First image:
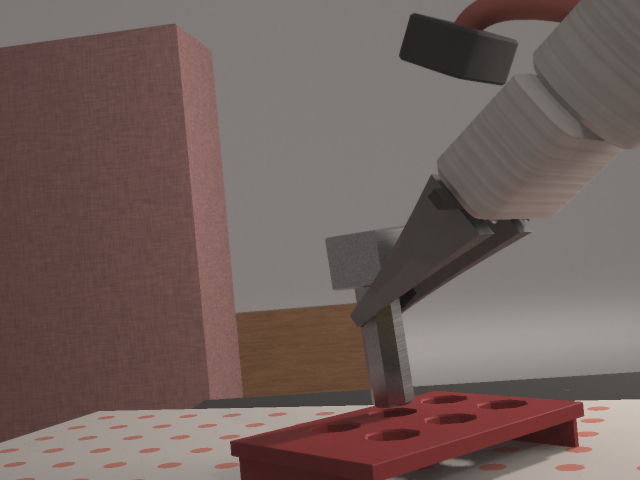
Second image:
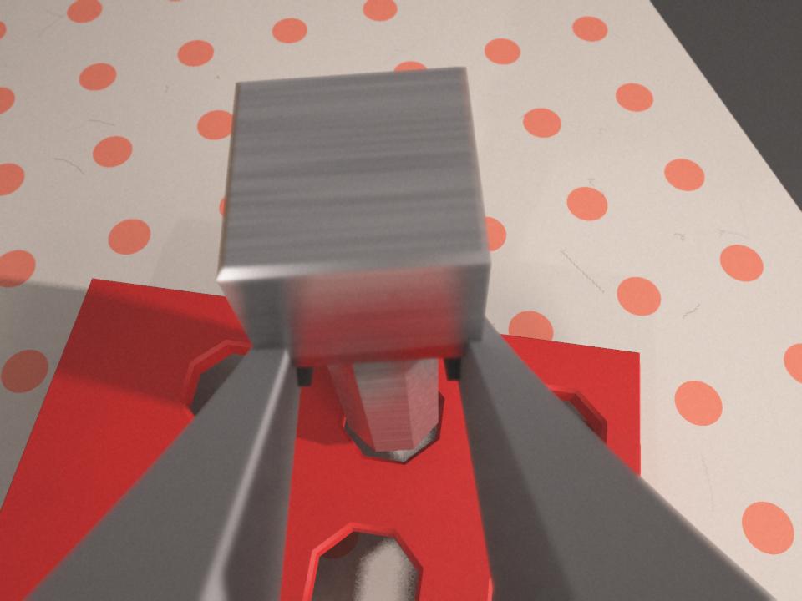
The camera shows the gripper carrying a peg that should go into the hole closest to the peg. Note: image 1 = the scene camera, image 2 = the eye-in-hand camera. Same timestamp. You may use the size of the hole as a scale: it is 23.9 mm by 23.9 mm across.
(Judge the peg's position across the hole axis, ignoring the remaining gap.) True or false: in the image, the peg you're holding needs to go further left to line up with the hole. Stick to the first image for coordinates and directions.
True

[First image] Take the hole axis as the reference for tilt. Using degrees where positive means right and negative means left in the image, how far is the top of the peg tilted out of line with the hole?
-4°

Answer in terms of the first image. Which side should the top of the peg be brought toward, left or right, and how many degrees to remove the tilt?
Right, 4°
